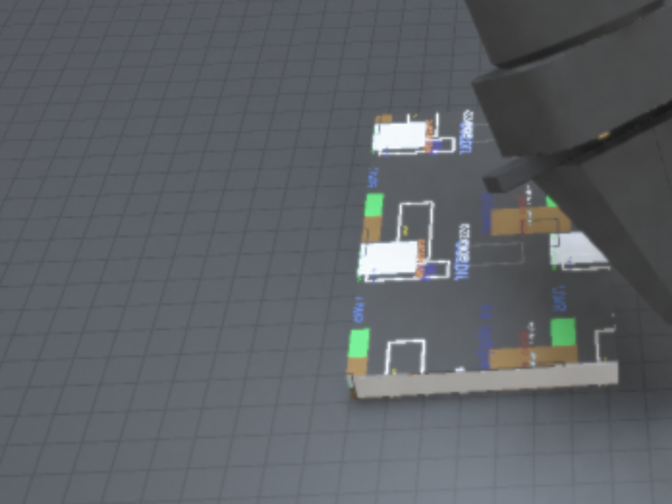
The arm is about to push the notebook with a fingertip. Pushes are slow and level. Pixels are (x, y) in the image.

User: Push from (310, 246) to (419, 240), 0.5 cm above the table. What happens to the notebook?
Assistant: It slides along with almost no turn.
